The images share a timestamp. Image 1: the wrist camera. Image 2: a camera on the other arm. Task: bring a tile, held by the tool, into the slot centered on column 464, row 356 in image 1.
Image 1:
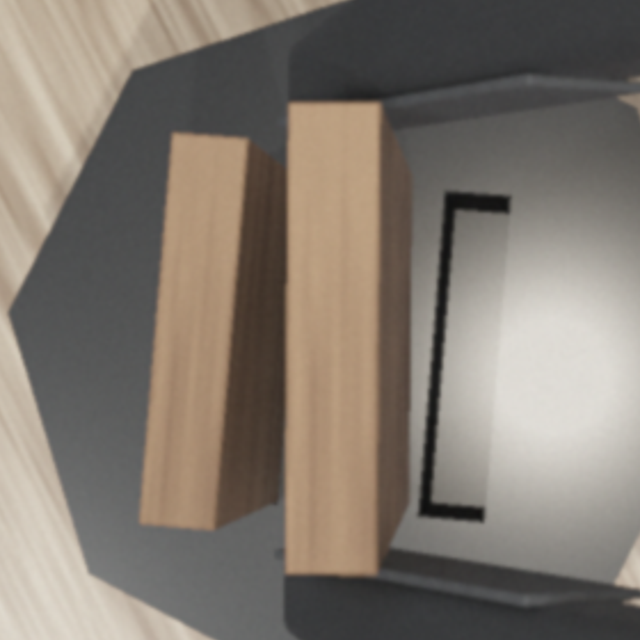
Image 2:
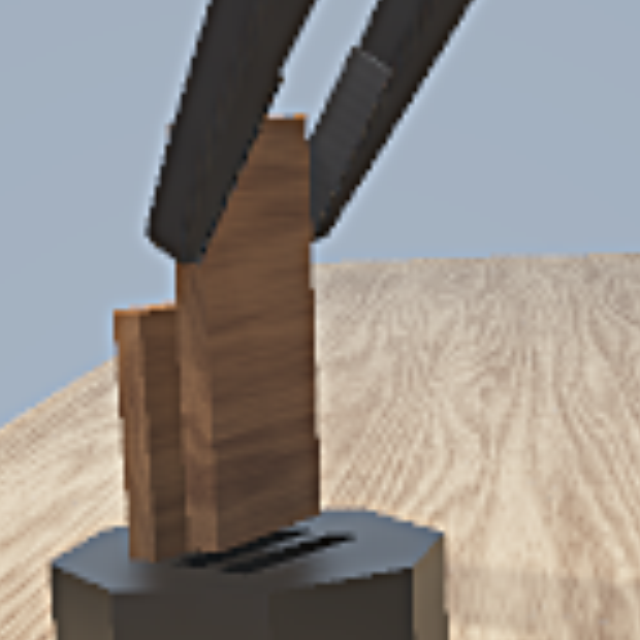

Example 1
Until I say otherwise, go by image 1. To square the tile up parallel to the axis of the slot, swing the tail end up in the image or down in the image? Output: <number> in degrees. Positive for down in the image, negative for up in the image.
-1
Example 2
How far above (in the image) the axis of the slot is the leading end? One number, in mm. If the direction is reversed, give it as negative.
+2
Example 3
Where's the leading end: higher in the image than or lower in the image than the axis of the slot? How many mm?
higher, 2 mm
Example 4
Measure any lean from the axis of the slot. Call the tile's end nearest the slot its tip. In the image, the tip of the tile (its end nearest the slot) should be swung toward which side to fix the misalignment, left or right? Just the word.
right
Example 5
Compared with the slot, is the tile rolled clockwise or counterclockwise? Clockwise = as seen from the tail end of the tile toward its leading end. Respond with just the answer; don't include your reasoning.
counterclockwise
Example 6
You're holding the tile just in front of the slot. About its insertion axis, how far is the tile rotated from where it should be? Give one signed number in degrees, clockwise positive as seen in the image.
-4°
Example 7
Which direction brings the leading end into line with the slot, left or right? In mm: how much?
right, 8 mm
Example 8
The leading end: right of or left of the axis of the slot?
left
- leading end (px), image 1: [379, 338]
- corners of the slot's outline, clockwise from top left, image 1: [444, 190], [511, 195], [484, 523], [417, 517]
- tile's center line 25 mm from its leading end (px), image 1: [367, 338]
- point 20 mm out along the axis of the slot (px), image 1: [456, 354]
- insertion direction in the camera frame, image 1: [0.07, 0.03, 1.00]
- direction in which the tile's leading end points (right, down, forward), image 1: [0.04, 0.02, 1.00]
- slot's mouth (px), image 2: [291, 552]
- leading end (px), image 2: [257, 532]
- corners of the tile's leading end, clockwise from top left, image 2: [188, 550], [293, 511], [321, 515], [218, 554]
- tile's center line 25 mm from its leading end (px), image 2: [251, 396]
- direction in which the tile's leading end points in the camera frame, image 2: [0.04, 0.95, 0.29]
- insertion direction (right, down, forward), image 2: [0.05, 0.96, 0.27]
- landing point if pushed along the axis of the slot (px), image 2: [258, 547]
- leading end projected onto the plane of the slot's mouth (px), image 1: [381, 338]
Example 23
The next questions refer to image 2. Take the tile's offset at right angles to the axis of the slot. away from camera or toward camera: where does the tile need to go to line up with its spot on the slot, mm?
toward camera, 6 mm
